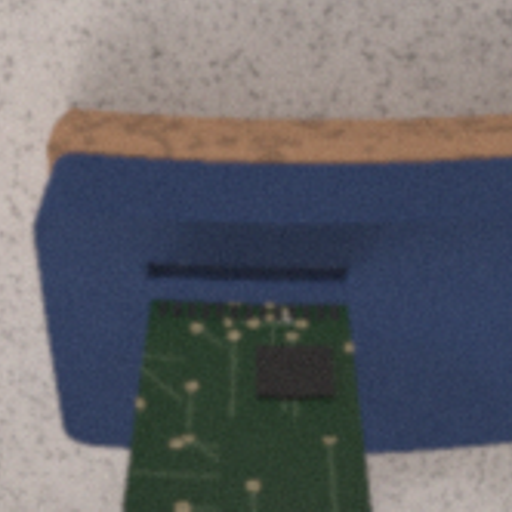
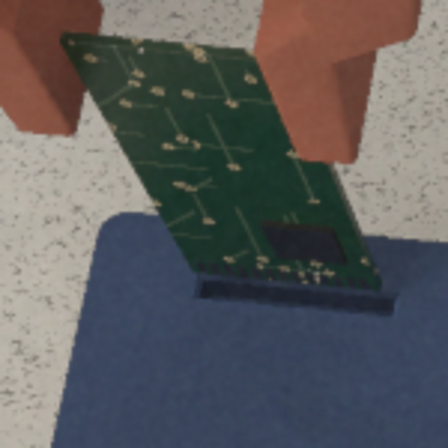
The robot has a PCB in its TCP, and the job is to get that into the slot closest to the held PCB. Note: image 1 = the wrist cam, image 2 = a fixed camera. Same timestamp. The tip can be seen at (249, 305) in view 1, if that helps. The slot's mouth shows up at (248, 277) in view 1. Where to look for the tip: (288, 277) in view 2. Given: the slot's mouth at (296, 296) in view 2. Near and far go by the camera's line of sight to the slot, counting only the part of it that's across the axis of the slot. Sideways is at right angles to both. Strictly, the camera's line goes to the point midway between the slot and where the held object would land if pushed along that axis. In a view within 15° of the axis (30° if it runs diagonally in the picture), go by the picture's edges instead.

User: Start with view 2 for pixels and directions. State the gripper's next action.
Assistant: It's lined up and straight, so push it straight in.
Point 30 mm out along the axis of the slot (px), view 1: (246, 423)
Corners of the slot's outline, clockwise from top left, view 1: (148, 265), (348, 270), (347, 284), (149, 279)
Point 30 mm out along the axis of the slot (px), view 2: (248, 200)
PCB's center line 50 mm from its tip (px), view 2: (200, 100)
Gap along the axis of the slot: 0.65 cm
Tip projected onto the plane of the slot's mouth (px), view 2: (297, 297)
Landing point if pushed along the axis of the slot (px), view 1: (249, 277)
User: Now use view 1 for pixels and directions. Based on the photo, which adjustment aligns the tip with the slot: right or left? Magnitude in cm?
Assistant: Left, 0.02 cm
